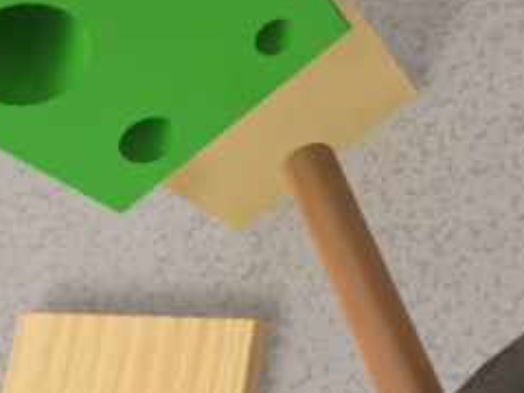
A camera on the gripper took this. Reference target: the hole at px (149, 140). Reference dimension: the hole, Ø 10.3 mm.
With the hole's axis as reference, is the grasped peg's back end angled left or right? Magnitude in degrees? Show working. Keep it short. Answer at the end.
Tip at (308, 161)
30 mm back along its center line: (371, 303)
If it were straight, that would be at (389, 291)
The difference has a component of 21.3 px left
At about 6.14 px/mm, that's 21.3 / 6.14 = 3.5 mm
Its back end leans asin(3.5 / 30) = 7° that way, so its tip points right
So: 7° left
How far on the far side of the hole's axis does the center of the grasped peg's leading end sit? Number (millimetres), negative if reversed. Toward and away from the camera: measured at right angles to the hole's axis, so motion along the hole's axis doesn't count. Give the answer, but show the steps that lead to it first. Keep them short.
Tip at (308, 161), hole at (149, 140)
Gap along the axis ≈ 10.4 mm
Pushed straight in, it lands at (283, 121)
Its miss has a component of 46.8 px to the far side
Scale that way ≈ 3.86 px/mm
Offset = 46.8 / 3.86 = 12.1 mm
So: 12.1
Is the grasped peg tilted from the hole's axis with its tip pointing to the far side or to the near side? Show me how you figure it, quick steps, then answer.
If it were straight, the grasped peg would be seen about 54° from end-on
It's seen about 56° from end-on
Its back end leans 56 - 54 = 2° to the far side, so its tip points to the near side
So: Near side
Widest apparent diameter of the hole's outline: 63 px
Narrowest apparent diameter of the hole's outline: 43 px
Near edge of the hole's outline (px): (136, 122)
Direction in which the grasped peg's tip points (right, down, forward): [-0.38, -0.84, 0.39]
